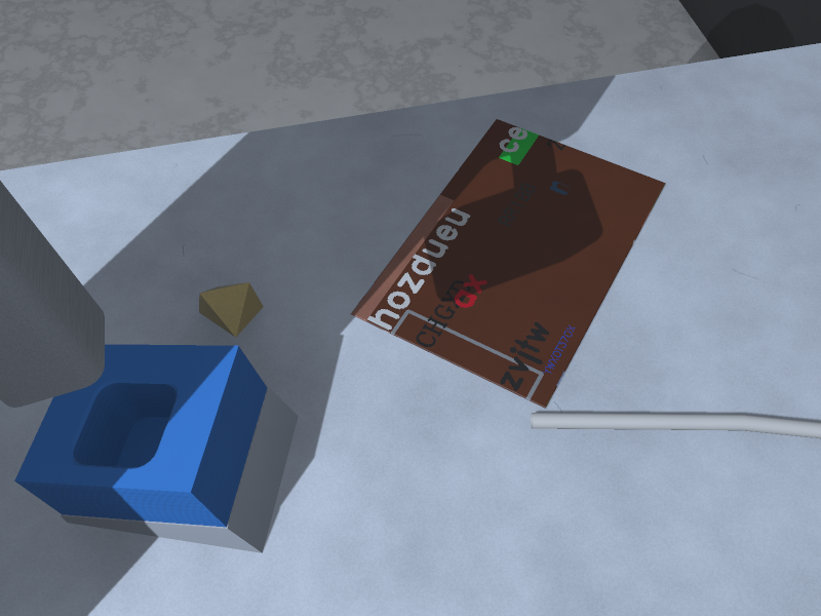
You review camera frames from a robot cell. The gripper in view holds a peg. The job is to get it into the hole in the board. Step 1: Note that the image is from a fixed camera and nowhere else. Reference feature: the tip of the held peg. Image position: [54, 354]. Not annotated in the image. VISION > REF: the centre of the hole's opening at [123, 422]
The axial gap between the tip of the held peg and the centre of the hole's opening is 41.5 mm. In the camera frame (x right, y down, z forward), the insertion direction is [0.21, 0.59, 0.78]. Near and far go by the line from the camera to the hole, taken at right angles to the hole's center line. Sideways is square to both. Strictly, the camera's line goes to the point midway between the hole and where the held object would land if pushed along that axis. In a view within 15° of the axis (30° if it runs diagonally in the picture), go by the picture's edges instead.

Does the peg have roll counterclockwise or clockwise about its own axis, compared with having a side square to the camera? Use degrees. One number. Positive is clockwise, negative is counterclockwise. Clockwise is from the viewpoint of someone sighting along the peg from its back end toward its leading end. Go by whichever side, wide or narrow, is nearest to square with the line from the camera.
+32
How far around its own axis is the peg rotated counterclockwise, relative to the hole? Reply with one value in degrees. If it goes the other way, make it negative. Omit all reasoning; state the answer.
+23
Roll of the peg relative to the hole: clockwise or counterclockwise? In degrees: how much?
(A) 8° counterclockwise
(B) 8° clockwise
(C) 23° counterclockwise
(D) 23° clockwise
C
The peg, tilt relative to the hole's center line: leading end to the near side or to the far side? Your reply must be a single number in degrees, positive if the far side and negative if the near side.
+3
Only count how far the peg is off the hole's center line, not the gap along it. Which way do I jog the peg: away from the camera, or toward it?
toward
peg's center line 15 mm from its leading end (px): [28, 326]
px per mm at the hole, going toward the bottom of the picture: 3.1
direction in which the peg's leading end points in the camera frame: [0.16, 0.59, 0.79]
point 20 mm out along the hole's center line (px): [93, 392]
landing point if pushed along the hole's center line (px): [121, 420]
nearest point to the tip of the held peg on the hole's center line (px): [57, 356]
